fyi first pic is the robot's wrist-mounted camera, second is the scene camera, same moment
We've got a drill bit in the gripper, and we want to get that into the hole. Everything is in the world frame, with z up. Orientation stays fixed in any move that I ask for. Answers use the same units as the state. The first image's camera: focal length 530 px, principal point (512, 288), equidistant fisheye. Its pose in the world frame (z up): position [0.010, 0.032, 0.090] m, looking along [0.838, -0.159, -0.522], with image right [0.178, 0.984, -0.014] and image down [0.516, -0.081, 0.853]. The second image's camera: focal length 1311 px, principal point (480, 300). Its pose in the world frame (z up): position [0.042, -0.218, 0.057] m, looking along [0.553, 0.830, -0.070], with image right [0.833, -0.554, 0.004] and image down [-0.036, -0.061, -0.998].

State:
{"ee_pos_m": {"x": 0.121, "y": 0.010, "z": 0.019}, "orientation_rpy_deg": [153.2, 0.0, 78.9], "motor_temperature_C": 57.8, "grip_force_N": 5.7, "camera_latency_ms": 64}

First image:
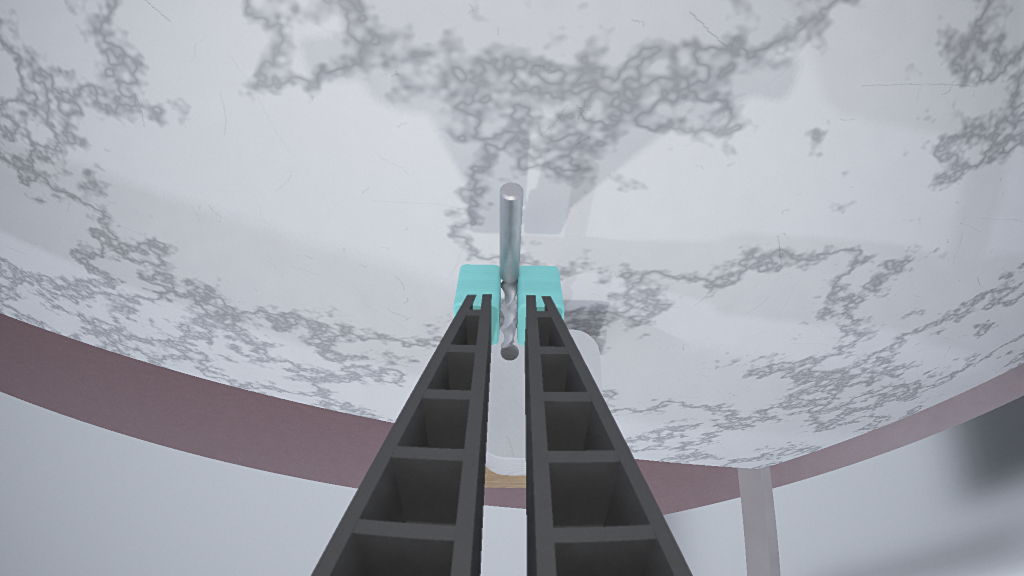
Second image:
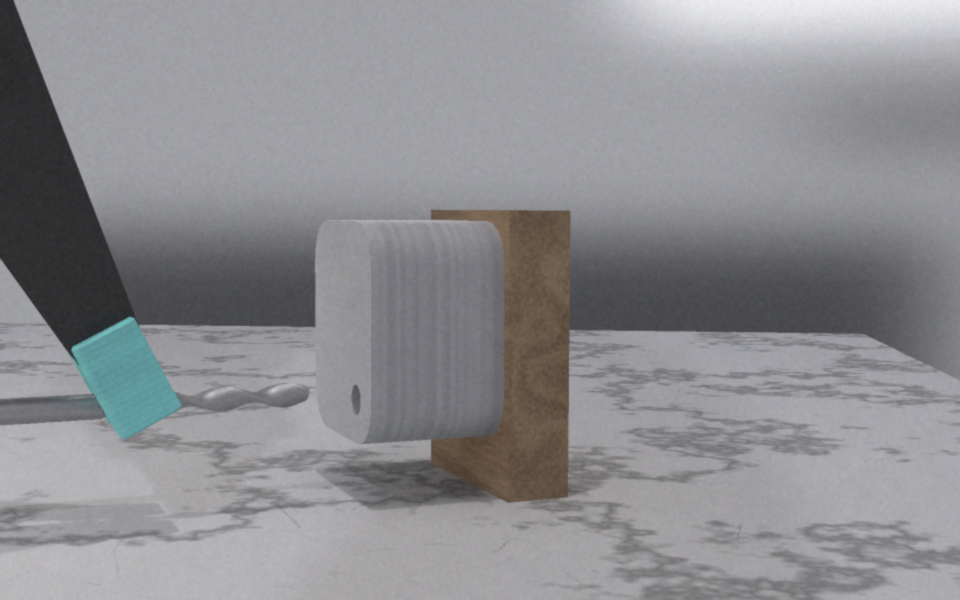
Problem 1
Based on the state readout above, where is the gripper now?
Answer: {"x": 0.121, "y": 0.010, "z": 0.019}
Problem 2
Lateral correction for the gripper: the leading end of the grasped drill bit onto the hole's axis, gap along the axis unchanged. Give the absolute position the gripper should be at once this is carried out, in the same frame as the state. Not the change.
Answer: {"x": 0.121, "y": 0.011, "z": 0.017}
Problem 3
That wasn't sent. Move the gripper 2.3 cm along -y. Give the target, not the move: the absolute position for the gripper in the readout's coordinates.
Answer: {"x": 0.121, "y": -0.013, "z": 0.019}
